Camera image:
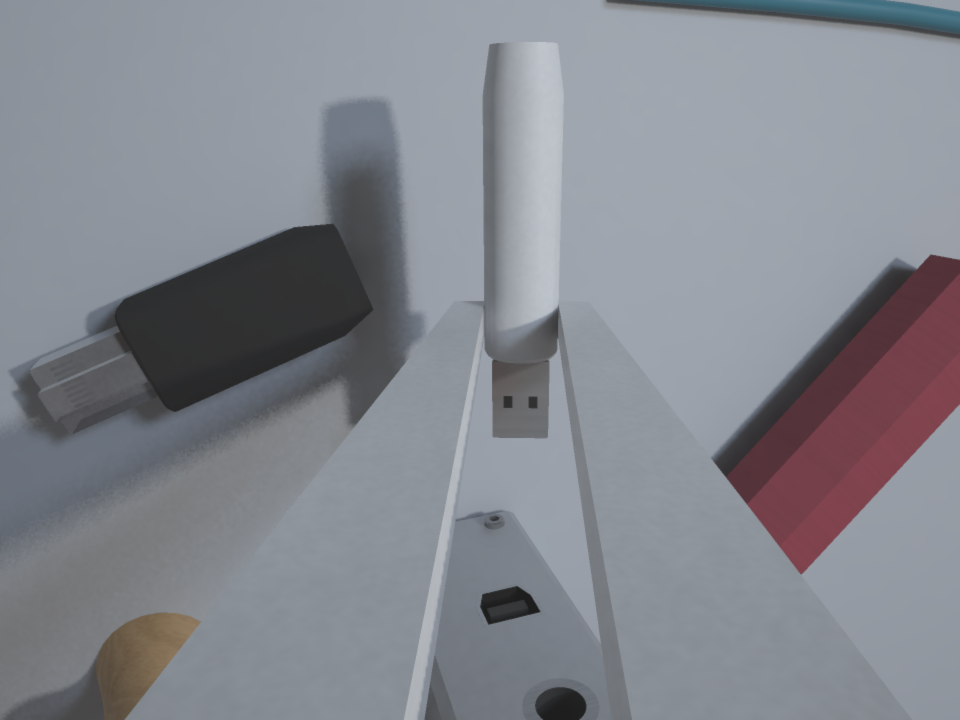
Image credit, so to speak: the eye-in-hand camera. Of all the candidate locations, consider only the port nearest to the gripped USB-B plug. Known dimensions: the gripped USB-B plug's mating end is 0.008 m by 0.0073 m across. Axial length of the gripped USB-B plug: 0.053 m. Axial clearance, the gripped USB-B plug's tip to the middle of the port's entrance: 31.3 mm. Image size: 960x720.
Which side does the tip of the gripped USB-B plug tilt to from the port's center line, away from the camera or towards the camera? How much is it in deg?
Away, 1°
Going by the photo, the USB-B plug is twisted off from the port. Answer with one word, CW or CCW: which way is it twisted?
CW
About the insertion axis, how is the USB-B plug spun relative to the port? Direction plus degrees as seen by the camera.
CW 19°
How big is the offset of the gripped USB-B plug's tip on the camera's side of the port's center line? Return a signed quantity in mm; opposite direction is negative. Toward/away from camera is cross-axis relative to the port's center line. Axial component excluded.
1
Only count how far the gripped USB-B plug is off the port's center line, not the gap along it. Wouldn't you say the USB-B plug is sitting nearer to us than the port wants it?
Yes
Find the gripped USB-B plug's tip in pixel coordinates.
[520, 428]
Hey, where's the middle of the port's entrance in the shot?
[507, 603]
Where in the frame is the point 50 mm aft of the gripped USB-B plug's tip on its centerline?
[523, 67]
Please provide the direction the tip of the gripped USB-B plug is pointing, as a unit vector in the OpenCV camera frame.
[0.01, 0.94, 0.33]
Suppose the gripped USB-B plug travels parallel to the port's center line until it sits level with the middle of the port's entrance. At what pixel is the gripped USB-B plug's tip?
[530, 606]
